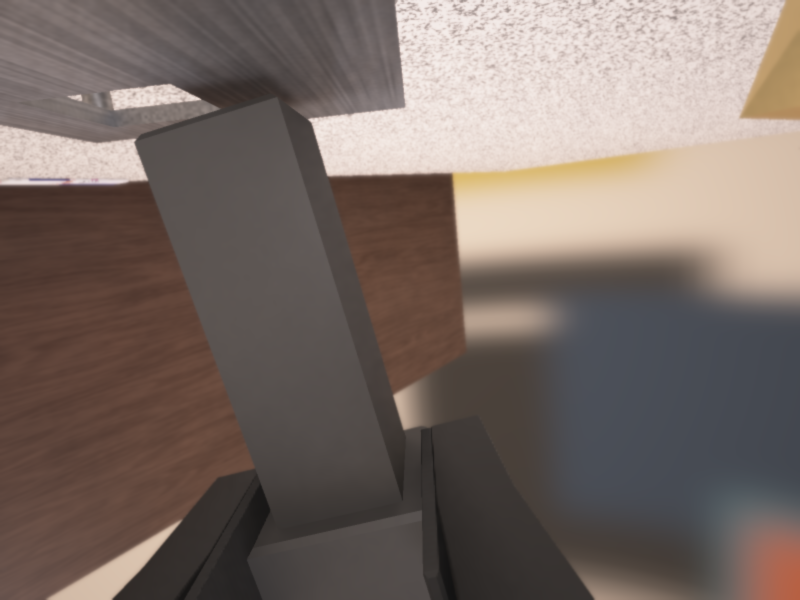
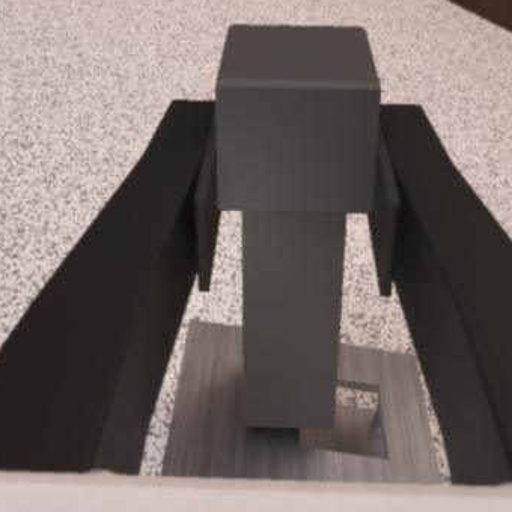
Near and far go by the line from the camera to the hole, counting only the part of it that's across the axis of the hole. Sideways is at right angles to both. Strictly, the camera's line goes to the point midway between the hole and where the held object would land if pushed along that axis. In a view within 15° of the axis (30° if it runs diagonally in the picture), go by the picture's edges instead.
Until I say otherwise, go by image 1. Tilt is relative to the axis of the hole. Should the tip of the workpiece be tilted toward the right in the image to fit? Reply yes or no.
yes
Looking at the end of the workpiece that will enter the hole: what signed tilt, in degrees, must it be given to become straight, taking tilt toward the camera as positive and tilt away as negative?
3.8°
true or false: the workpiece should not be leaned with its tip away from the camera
true
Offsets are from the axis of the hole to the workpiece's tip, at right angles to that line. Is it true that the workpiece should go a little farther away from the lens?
Yes
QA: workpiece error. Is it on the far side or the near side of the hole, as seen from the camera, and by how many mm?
Near side, 5.6 mm
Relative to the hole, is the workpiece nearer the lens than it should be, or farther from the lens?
Nearer
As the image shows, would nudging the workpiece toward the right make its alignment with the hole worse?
Yes
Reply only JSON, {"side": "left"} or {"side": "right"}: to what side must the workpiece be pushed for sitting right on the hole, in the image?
{"side": "left"}
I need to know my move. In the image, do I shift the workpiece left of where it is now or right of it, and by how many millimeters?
Left of it, 13.2 mm
